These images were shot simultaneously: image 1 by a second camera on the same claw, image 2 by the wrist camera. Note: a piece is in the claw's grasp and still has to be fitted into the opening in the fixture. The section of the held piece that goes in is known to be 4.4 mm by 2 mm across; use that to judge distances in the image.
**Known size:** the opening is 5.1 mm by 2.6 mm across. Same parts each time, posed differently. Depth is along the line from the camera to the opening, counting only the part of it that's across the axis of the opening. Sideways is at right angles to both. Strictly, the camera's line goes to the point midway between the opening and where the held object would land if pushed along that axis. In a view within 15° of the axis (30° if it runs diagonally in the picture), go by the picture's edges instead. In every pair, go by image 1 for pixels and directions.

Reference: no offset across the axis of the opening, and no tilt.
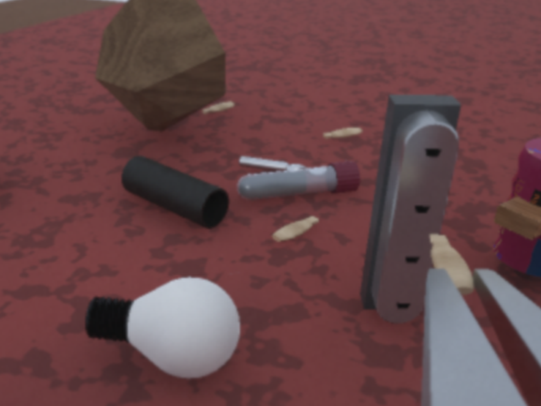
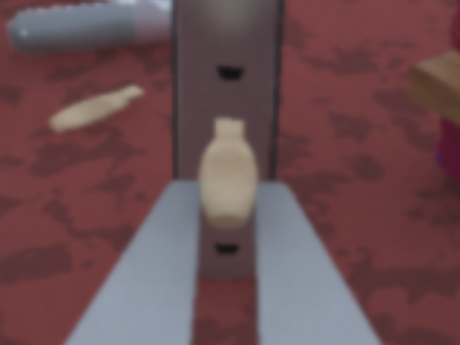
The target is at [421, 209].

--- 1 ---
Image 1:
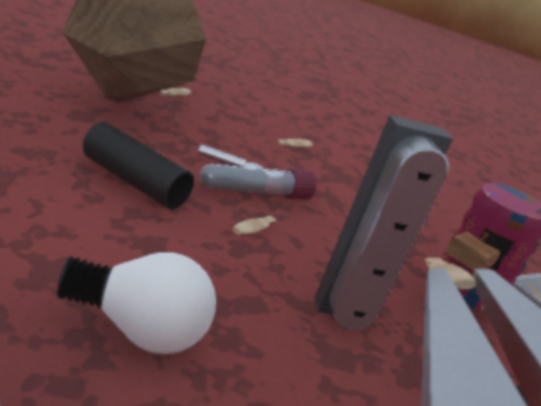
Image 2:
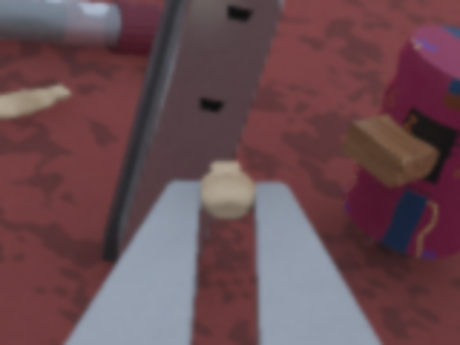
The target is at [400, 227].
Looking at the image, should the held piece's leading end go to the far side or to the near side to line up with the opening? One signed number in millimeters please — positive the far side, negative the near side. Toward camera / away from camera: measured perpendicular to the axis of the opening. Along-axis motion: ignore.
2.7
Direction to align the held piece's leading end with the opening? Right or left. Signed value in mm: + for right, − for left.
-3.0
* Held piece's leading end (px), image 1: [431, 261]
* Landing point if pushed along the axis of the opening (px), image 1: [405, 216]
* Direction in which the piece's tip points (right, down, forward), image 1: [0.00, -0.18, 0.98]

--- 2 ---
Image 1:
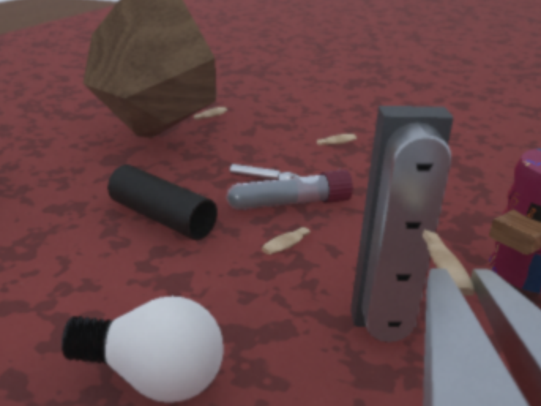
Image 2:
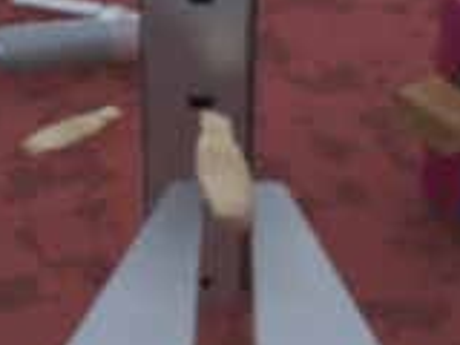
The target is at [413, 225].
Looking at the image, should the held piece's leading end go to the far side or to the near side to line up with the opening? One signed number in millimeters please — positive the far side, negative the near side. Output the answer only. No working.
0.4
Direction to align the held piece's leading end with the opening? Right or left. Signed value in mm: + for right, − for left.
-2.9
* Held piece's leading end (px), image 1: [428, 234]
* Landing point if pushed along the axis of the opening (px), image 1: [421, 220]
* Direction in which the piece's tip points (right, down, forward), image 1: [-0.11, -0.57, 0.81]

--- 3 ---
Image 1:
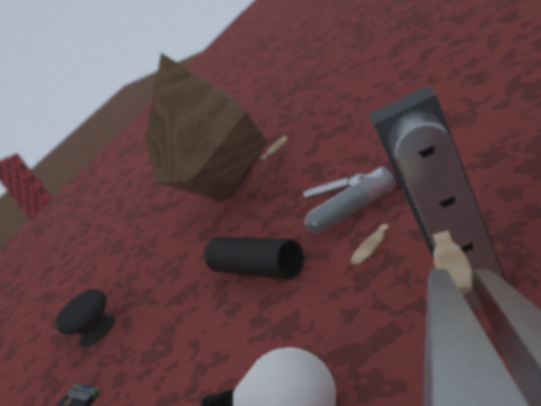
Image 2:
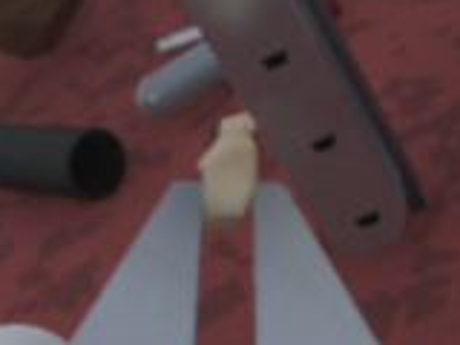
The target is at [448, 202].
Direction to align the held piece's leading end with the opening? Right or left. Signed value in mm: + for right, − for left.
6.4
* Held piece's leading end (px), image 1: [441, 235]
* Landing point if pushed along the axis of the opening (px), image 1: [425, 206]
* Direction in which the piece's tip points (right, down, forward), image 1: [0.09, -0.55, 0.83]

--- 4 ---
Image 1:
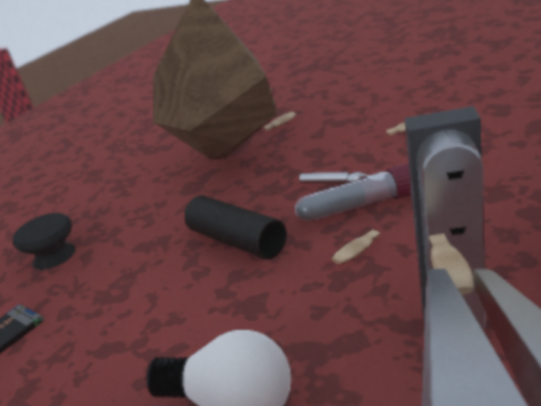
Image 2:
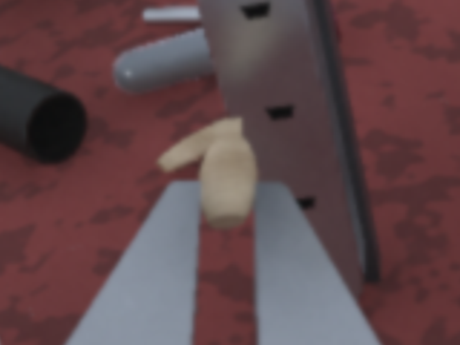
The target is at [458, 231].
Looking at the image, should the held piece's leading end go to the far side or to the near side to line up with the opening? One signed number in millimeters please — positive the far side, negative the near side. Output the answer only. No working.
5.0
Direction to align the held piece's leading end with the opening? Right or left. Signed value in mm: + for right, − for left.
6.4
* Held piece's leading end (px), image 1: [436, 237]
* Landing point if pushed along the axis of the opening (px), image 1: [432, 224]
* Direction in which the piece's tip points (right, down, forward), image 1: [0.02, -0.52, 0.85]
